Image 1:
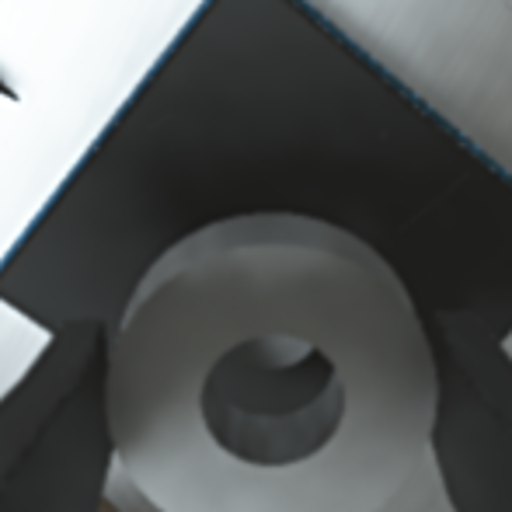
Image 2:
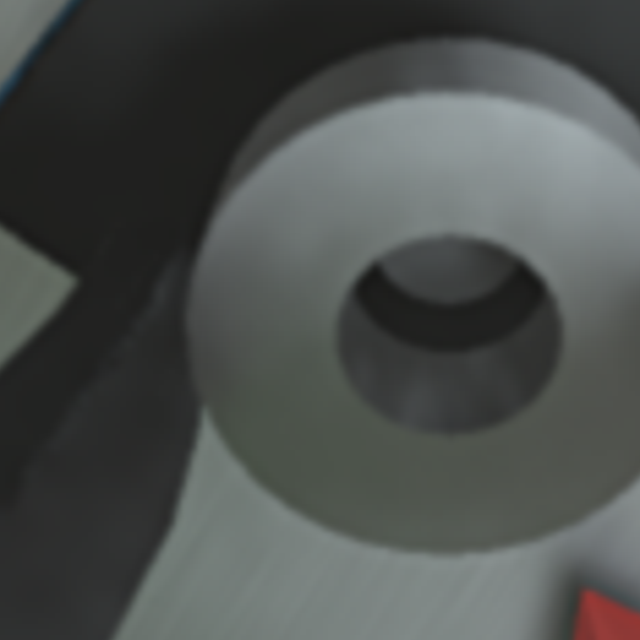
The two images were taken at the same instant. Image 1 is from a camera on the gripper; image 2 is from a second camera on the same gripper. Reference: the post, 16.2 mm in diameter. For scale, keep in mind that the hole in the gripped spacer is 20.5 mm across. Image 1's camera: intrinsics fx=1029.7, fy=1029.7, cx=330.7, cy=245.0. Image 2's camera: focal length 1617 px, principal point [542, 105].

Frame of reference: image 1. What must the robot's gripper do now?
It's lined up and straight, so push it straight on.
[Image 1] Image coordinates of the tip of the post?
[271, 324]
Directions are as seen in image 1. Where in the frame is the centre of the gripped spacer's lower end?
[271, 357]
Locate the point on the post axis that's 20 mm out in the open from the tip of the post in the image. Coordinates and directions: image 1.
[272, 377]
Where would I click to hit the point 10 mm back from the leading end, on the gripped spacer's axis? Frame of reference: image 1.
[272, 385]
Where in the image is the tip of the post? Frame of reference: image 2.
[449, 233]
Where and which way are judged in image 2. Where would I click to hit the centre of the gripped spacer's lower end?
[450, 262]
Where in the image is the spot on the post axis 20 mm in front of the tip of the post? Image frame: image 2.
[450, 317]
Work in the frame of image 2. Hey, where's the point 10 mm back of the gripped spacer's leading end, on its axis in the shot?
[450, 308]
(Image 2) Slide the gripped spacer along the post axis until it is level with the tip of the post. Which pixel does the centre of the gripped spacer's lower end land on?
[449, 222]
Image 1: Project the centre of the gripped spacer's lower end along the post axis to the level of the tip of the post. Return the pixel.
[270, 331]
